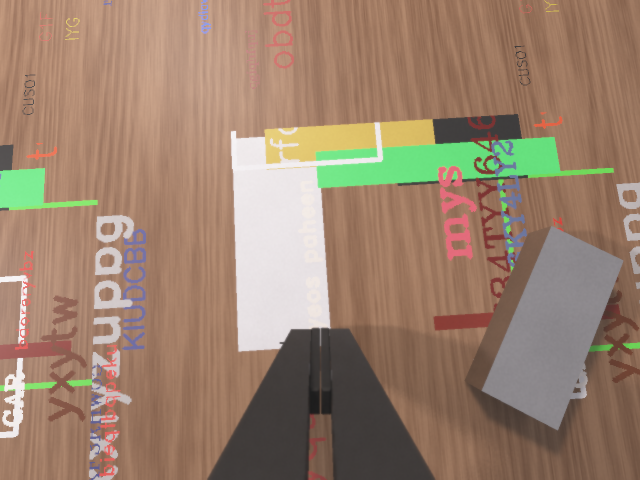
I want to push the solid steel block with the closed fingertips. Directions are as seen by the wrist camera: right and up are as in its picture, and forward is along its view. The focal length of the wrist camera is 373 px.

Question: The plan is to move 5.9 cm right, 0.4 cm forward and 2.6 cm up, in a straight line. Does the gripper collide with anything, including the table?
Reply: Yes.

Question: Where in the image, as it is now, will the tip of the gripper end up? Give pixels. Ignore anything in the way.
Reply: (524, 245)

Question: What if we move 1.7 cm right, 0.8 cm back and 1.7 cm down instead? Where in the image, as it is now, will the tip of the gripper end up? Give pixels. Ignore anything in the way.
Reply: (385, 412)

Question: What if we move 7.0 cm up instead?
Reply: (320, 86)

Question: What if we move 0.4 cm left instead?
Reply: (305, 338)
